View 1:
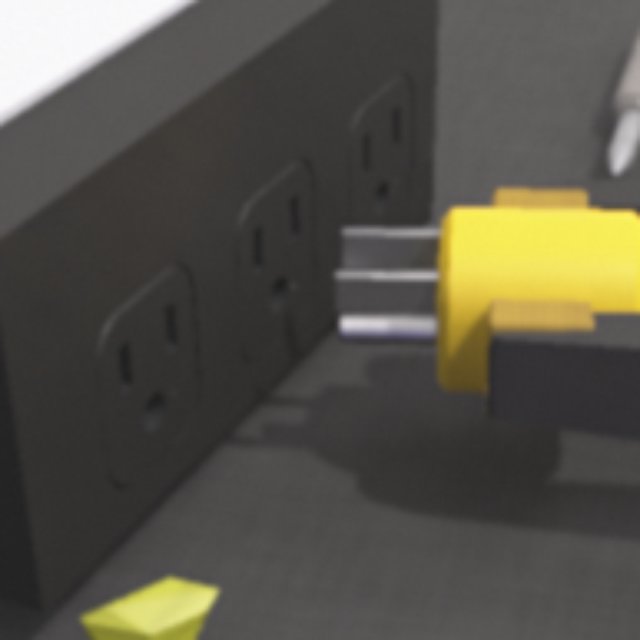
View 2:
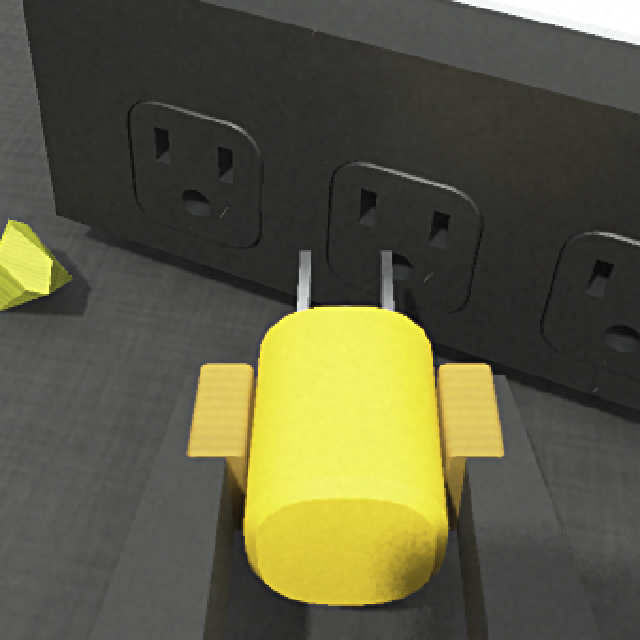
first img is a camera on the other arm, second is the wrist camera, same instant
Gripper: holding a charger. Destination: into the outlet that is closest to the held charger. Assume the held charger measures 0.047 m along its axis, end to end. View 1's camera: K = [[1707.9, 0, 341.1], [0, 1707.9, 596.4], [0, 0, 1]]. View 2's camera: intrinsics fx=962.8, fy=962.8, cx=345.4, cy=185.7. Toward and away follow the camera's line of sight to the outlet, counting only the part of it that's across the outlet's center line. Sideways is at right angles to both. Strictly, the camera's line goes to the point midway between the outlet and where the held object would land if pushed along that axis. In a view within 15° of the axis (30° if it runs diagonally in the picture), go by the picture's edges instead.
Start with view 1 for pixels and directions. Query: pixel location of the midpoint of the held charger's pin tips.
[338, 297]

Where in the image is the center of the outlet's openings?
[277, 262]

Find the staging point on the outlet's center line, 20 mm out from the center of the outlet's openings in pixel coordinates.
[388, 288]

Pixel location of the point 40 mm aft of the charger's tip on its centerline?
[591, 304]

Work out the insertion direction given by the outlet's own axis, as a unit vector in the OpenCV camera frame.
[-0.90, -0.27, 0.35]

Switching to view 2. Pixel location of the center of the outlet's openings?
[400, 241]

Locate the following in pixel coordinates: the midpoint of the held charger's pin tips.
[345, 287]

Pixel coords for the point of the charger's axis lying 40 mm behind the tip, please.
[345, 503]

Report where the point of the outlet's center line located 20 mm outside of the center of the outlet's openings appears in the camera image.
[358, 319]

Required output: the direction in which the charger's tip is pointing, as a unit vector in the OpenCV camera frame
[0.00, -0.62, 0.79]

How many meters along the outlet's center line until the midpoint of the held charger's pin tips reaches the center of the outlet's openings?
0.0133 m

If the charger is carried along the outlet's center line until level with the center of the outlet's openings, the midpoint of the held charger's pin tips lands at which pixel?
[374, 238]

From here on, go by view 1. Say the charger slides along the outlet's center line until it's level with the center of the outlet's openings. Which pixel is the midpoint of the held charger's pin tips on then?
[264, 280]

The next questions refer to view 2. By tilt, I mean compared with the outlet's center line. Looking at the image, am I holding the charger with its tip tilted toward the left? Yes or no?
Yes

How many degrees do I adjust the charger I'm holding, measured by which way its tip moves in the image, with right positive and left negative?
20.6°

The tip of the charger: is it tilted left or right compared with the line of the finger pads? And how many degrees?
0.0 deg

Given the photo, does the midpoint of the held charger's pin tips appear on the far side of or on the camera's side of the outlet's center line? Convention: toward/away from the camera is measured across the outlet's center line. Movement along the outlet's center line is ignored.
Far side

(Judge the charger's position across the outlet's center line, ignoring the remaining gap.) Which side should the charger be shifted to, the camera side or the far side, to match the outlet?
The camera side, 2.3 mm.
